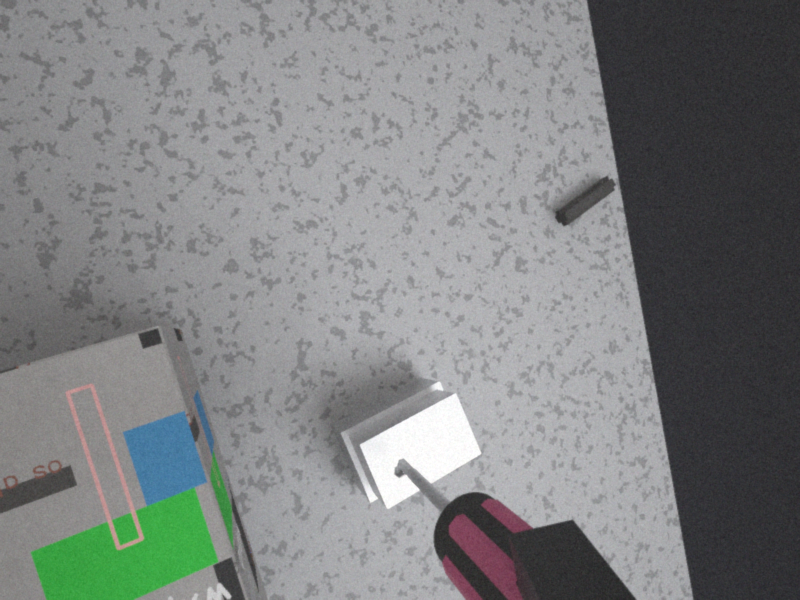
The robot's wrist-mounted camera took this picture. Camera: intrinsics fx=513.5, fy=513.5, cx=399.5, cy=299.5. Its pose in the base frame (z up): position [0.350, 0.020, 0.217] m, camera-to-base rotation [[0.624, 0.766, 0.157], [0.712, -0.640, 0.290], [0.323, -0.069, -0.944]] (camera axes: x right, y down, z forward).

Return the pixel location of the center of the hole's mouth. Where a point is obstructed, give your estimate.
[400, 471]
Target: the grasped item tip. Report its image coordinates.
[401, 463]
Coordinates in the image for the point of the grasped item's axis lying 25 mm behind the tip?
[430, 492]
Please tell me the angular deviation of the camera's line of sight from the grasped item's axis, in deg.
29 deg
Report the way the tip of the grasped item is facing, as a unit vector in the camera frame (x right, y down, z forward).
[-0.34, -0.05, 0.94]
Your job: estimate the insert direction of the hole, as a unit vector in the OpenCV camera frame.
[-0.32, 0.07, 0.94]
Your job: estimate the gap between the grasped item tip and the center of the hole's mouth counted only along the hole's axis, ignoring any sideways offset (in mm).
9.2 mm
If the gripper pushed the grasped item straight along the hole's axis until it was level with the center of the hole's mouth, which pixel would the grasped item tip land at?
[393, 457]
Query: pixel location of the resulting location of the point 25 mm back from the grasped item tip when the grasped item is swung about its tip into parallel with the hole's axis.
[429, 482]
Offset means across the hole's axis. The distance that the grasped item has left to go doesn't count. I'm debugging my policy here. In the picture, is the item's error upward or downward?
Upward
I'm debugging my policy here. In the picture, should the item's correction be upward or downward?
Downward
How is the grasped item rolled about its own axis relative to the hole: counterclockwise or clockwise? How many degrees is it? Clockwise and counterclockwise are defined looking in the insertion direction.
clockwise, 10 deg
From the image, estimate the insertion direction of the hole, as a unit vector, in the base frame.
[0.00, 0.00, -1.00]
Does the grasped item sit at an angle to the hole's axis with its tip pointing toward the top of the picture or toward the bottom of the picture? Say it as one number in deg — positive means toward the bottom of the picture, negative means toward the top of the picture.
-7
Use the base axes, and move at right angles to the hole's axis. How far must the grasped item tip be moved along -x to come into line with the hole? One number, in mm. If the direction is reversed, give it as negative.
-5.6
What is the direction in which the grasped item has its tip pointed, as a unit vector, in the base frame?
[-0.10, 0.06, -0.99]
